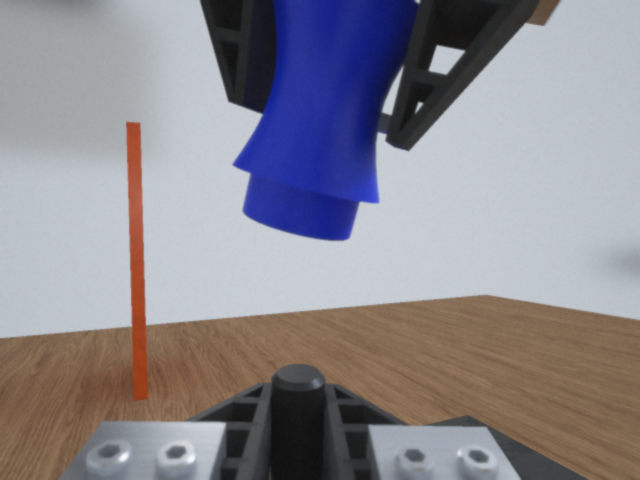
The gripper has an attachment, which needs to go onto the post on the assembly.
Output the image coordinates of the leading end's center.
[296, 223]
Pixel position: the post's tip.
[298, 372]
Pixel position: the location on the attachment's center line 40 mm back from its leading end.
[348, 17]
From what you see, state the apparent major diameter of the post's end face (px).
43 px
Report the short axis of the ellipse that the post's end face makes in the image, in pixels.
19 px
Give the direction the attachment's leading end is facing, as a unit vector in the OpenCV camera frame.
[-0.25, 0.94, 0.22]
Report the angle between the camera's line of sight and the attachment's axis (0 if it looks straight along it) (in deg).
80 degrees
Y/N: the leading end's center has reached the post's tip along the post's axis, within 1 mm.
no
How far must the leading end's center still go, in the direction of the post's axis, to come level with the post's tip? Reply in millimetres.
30.1 mm
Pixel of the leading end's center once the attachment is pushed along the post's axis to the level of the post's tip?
[294, 362]
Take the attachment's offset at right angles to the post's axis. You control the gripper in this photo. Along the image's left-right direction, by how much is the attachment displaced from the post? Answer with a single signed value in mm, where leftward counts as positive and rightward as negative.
+1.0 mm
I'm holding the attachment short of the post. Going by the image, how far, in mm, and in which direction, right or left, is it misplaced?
1.0 mm, left
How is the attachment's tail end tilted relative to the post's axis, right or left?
right
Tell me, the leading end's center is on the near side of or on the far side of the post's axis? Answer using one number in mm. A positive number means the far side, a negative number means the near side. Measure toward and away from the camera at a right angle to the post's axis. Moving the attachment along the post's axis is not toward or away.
+5.1
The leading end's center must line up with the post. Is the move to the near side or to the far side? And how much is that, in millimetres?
near side, 5.1 mm
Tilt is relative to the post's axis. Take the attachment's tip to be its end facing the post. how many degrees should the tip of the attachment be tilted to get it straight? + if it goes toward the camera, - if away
+5°
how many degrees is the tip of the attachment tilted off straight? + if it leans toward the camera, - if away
-5°
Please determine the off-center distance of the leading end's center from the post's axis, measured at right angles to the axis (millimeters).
5.2 mm
